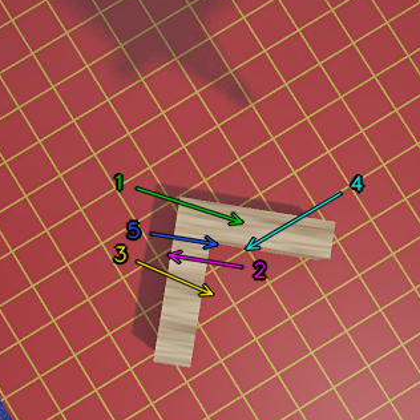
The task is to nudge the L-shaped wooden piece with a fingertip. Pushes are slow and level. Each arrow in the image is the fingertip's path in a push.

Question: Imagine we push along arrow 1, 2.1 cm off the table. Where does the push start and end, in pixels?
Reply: From (136, 188) to (241, 222)

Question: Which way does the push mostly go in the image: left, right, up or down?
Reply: right

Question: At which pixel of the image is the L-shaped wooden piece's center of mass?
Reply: (220, 260)

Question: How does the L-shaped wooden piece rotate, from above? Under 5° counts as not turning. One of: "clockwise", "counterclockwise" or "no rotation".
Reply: clockwise
